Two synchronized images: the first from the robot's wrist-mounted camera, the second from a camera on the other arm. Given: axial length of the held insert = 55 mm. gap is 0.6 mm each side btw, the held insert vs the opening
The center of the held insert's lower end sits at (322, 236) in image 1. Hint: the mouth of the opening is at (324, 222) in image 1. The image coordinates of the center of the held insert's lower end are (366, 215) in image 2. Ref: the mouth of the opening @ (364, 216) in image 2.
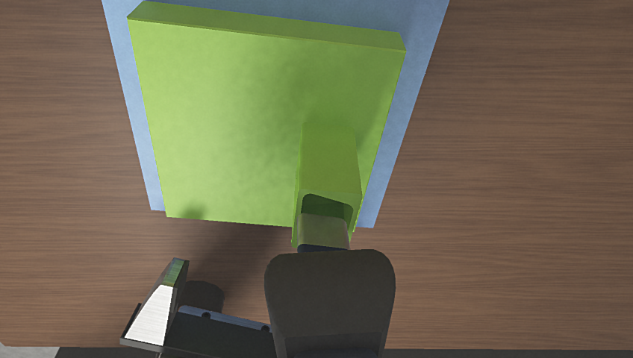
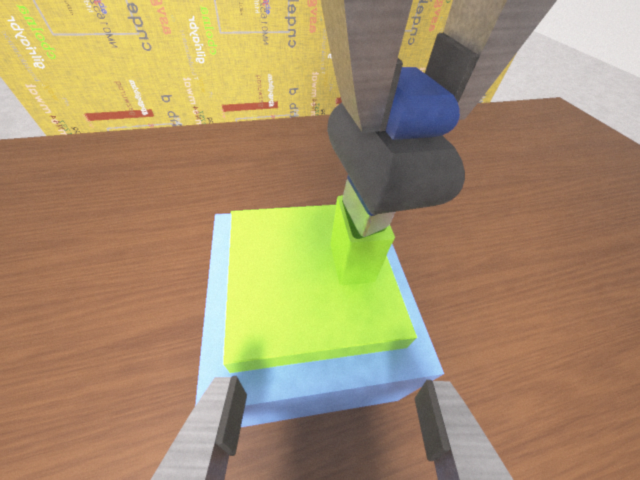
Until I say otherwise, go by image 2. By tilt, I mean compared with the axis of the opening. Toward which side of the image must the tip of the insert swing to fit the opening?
Right
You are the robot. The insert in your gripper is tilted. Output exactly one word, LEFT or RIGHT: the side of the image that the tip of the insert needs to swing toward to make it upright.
RIGHT
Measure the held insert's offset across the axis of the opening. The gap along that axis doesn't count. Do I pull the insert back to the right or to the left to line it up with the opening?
left
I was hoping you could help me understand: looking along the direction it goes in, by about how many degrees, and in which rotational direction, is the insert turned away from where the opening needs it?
8.2° counterclockwise
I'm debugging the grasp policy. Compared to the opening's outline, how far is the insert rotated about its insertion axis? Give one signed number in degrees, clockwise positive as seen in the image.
-8.2°
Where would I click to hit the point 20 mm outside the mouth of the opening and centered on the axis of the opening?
(374, 181)
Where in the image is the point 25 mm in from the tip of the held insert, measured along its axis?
(382, 167)
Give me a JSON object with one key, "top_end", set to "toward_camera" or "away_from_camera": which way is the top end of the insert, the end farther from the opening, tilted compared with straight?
{"top_end": "away_from_camera"}
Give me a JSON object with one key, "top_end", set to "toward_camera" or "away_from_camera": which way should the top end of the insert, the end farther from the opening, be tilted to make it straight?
{"top_end": "toward_camera"}
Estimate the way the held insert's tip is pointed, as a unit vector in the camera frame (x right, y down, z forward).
[-0.11, 0.63, 0.77]
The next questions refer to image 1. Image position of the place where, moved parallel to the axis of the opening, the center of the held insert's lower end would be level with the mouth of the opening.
(321, 228)
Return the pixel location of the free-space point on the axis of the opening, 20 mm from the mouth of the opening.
(325, 273)
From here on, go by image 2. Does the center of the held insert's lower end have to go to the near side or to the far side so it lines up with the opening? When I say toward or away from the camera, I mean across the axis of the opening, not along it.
Far side
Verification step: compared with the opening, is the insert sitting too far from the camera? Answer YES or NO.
NO
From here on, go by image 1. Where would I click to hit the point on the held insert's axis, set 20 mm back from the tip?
(326, 289)
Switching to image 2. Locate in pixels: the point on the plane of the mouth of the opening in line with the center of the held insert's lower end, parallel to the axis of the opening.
(364, 220)
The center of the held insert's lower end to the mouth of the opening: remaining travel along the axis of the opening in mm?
3.7 mm
